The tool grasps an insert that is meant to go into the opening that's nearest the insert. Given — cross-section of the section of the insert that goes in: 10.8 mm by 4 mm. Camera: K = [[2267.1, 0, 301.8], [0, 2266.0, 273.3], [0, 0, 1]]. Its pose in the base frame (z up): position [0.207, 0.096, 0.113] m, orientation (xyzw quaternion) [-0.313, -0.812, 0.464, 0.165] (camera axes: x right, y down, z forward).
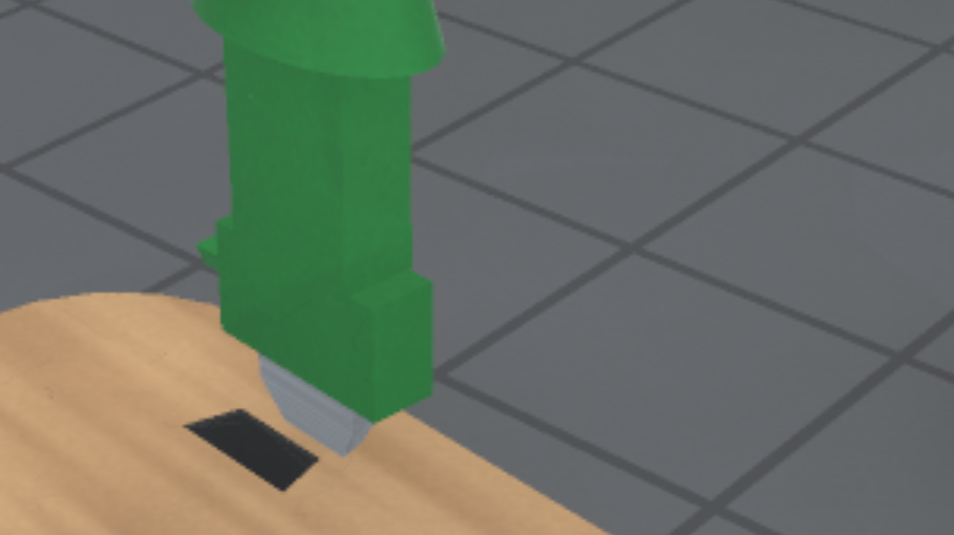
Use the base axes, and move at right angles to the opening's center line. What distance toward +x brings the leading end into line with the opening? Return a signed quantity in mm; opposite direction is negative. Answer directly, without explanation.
4

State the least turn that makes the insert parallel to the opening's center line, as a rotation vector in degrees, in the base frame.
[-1, 0, 0]

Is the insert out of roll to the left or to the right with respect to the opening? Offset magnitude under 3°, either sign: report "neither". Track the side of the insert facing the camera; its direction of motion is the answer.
neither

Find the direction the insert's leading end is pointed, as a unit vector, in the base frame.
[0.01, 0.02, -1.00]

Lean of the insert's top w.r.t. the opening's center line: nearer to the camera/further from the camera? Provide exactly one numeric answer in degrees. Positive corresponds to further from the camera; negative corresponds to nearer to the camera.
1

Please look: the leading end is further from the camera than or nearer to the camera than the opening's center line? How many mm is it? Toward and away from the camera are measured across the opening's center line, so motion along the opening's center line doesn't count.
0 mm

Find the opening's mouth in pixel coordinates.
[256, 445]

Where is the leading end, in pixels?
[326, 432]

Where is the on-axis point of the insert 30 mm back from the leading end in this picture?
[315, 74]

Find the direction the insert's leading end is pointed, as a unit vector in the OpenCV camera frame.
[0.03, 0.87, 0.50]

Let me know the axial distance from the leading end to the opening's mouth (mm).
1 mm

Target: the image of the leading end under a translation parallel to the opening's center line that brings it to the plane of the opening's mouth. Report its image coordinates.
[326, 446]

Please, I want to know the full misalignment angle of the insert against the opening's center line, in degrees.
1°
